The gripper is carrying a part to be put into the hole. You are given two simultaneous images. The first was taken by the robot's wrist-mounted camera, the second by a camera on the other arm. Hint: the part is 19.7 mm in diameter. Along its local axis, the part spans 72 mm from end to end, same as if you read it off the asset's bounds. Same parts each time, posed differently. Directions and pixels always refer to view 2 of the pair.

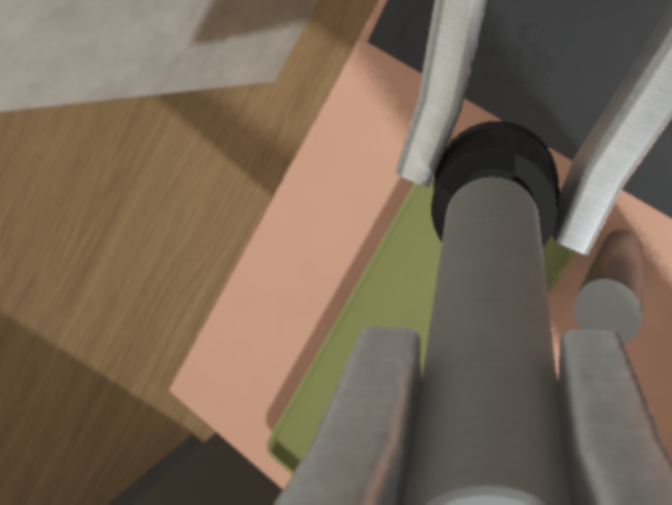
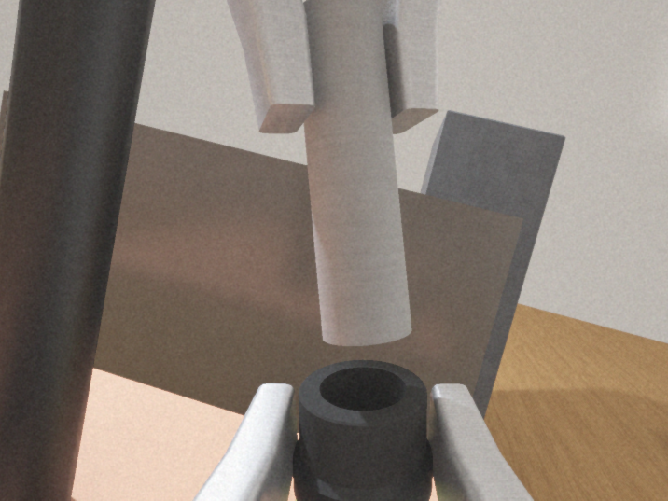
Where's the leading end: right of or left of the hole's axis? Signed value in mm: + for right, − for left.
1.0
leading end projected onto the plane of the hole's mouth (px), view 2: [367, 393]

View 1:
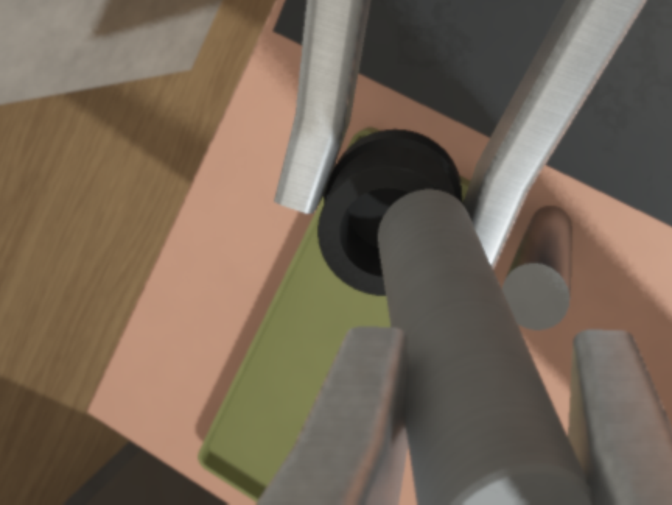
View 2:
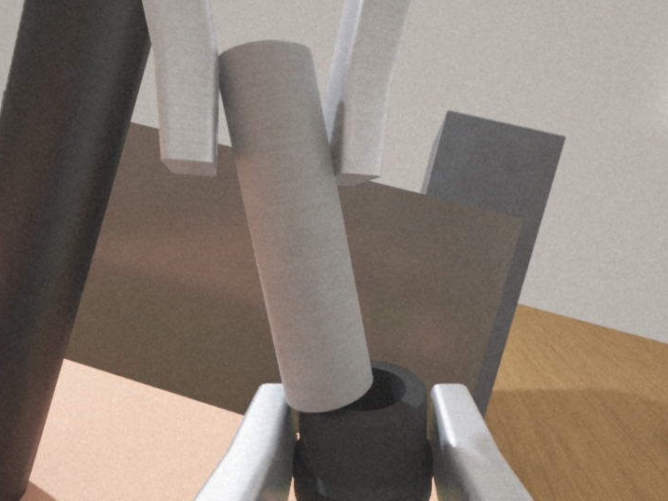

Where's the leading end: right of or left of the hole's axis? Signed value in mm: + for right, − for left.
-7.6
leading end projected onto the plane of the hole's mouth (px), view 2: [329, 394]

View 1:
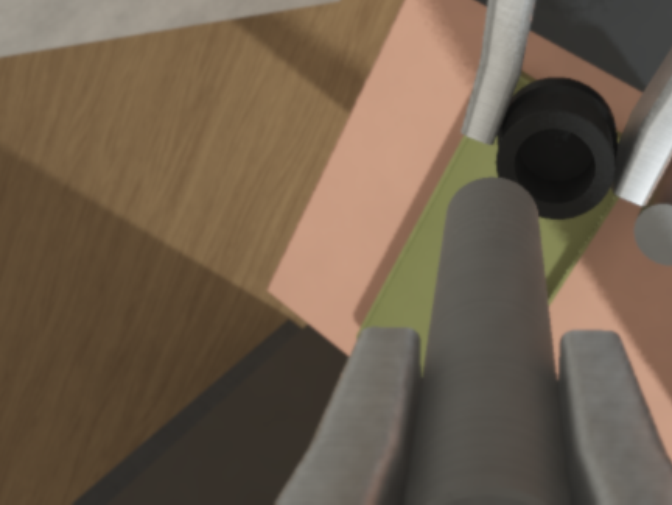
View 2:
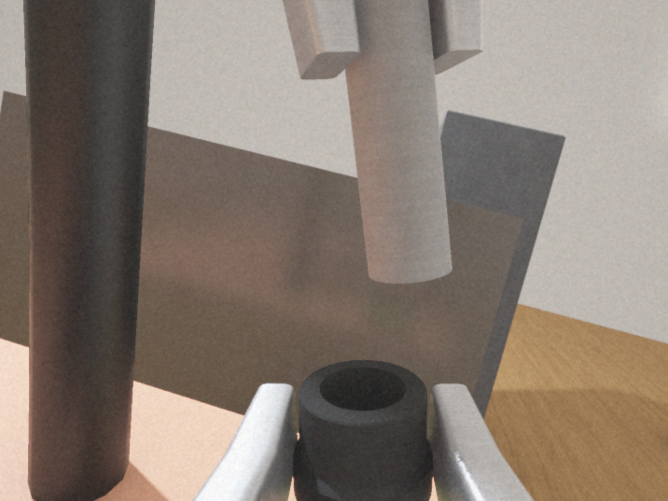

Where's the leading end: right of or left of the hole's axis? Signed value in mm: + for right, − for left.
10.9
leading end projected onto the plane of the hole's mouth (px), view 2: [408, 376]
